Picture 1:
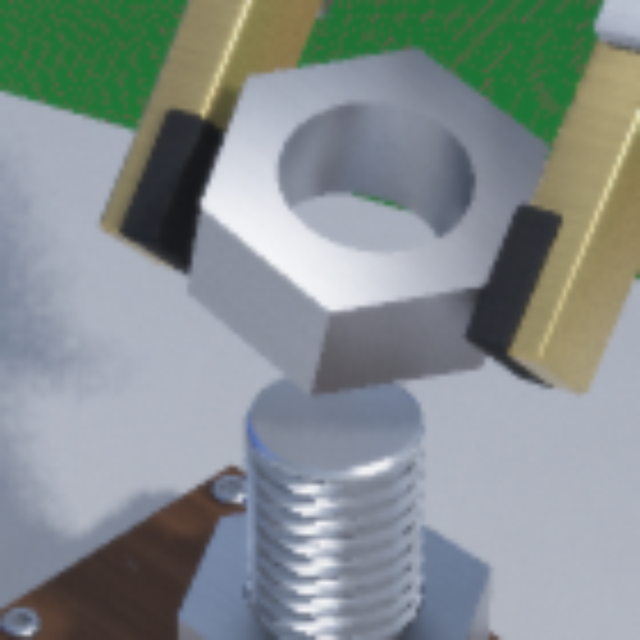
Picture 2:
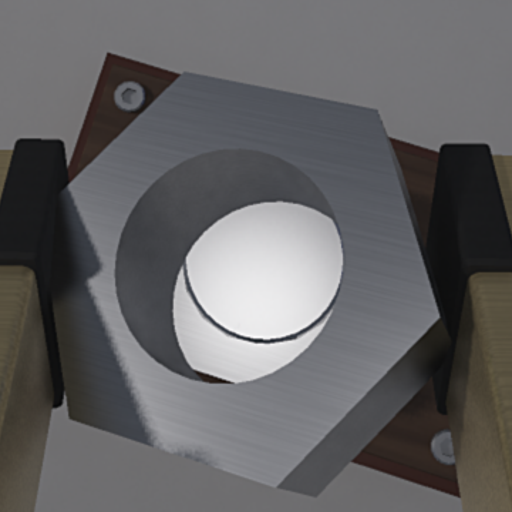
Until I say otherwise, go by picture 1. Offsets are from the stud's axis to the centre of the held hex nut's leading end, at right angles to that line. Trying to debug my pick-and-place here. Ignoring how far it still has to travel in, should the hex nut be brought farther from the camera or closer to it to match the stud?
Closer

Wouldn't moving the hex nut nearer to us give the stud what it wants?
Yes

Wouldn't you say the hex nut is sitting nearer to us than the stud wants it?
No

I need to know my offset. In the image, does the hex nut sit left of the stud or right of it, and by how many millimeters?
Right of it, 2.3 mm

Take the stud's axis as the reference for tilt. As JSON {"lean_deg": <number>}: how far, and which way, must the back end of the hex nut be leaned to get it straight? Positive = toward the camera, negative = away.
{"lean_deg": -16}

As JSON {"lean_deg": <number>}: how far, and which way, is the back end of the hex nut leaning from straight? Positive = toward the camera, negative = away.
{"lean_deg": 16}

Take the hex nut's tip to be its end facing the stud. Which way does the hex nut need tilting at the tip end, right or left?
Right

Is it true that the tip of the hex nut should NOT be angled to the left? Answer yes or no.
yes
